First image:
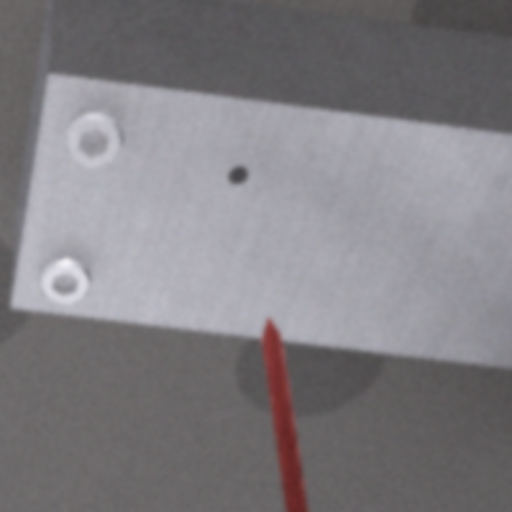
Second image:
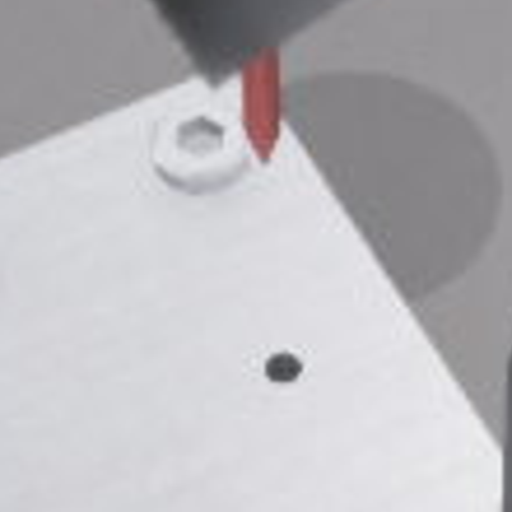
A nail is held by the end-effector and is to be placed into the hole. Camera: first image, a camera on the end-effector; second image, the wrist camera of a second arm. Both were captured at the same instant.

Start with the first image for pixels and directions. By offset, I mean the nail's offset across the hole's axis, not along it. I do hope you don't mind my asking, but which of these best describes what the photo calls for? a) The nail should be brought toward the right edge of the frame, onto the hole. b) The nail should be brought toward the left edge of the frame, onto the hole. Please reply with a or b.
b

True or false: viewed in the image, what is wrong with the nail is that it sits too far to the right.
True

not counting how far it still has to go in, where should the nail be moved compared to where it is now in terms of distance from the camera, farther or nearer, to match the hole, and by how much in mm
nearer, 1.6 mm

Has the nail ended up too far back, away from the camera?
Yes
